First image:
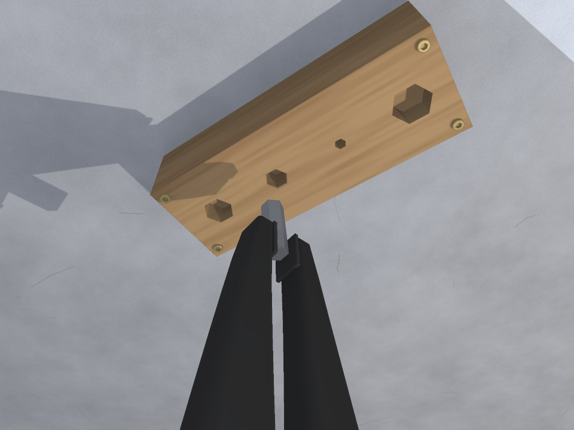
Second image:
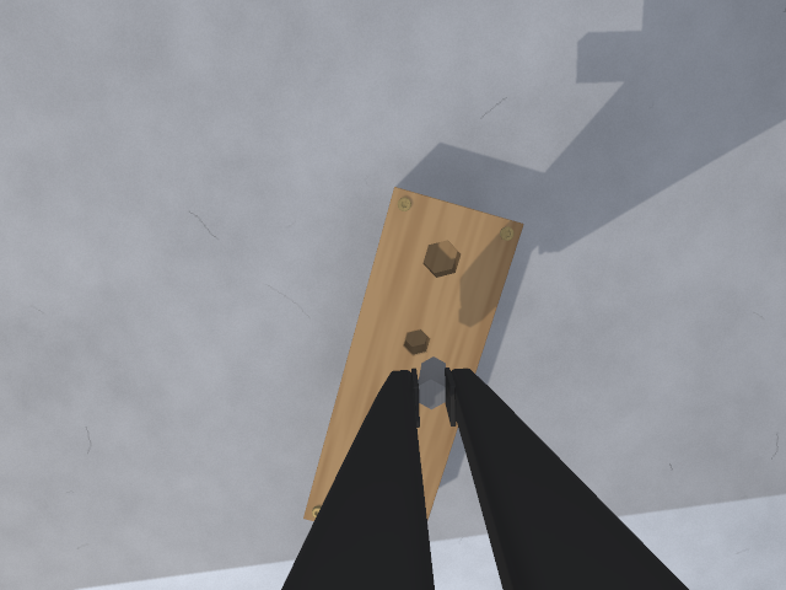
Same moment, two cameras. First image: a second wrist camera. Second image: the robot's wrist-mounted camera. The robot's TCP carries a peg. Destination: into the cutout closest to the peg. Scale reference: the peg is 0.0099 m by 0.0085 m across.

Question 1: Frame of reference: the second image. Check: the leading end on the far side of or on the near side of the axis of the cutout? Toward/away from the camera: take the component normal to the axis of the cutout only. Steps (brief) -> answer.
The second image: leading end at [433, 369], cutout at [417, 342]
The first image: leading end at [272, 207], cutout at [276, 179]
Let g be the gap along the axis, d the offset away from the second image's camera, and s the offset to the right in the second image
s ≈ 4.1 mm
In the second image it looks 10.5 mm out along the axis: 0.28 g + 0.96 d - 0.03 s = 10.5
In the first image it looks 12.0 mm out along the axis: 0.57 g - 0.71 d - 0.41 s = 12.0
Solving: g = 27.7 mm, d = 3.0 mm
=> Far side

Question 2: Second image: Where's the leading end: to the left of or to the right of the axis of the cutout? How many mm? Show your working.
Leading end at [433, 369], cutout at [417, 342]
Gap along the axis ≈ 27.8 mm
Pushed straight in, it lands at [428, 347]
Its miss has a component of 10.2 px right
Scale that way ≈ 2.46 px/mm
Offset = 10.2 / 2.46 = 4.1 mm
=> Right, 4.1 mm

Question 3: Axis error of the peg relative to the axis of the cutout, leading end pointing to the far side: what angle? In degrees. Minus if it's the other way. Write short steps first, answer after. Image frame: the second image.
If it were straight, the peg would be seen about 19° from end-on
It's seen about 17° from end-on
Its rear end leans 19 - 17 = 2° to the near side, so its leading end points to the far side
=> 2

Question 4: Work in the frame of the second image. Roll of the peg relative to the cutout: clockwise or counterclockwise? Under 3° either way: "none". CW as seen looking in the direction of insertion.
Counterclockwise

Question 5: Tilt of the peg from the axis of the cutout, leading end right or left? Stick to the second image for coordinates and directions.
Right

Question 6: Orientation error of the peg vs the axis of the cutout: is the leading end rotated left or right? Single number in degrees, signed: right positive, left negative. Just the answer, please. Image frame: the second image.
6
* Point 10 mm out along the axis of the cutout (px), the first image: [276, 191]
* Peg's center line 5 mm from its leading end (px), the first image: [272, 215]
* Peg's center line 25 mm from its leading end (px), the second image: [431, 393]
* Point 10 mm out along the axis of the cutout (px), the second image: [418, 349]
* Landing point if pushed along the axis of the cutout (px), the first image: [272, 171]
